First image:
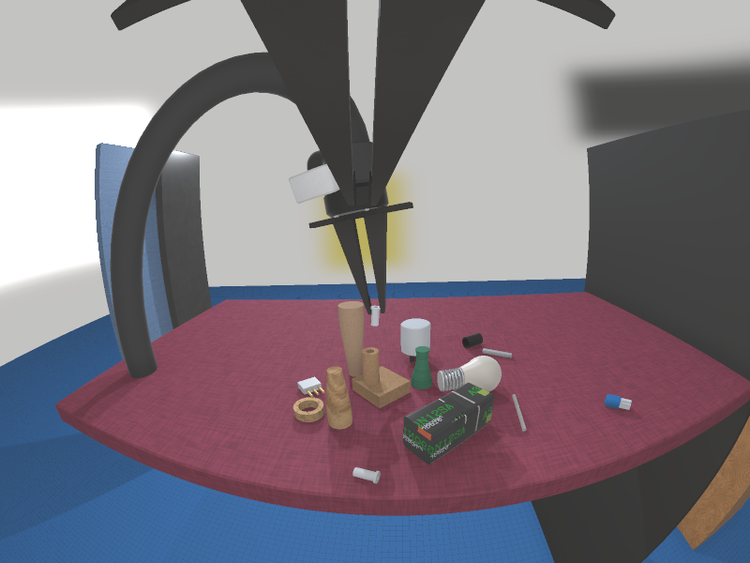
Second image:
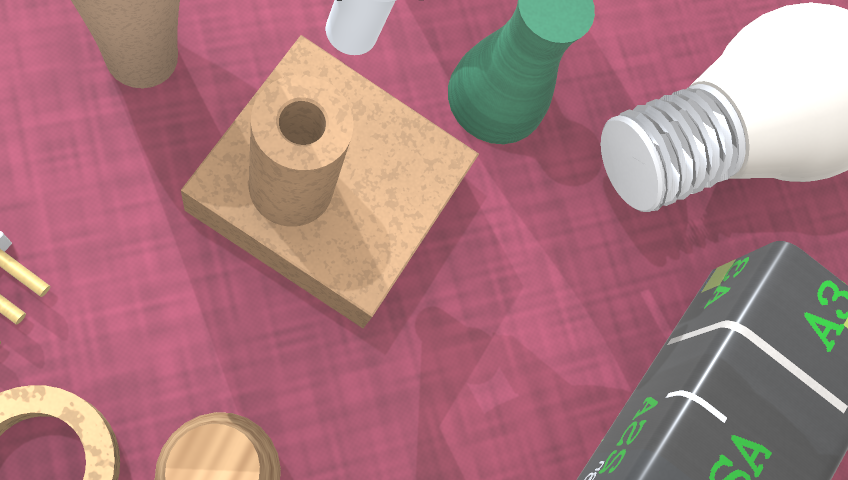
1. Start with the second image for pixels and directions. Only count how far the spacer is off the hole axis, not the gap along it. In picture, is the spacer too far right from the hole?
Yes

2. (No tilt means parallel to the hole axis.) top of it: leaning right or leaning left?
right

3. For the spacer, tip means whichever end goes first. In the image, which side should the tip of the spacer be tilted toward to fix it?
Right

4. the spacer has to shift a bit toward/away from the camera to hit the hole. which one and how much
toward, 4 mm

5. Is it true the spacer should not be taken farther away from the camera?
Yes

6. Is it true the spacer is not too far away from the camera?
No

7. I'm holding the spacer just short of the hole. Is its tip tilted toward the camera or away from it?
Toward the camera.

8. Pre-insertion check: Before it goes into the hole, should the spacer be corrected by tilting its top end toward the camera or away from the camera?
Its top end should be tilted 3° toward the camera.

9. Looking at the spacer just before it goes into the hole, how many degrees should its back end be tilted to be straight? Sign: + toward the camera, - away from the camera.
+3°
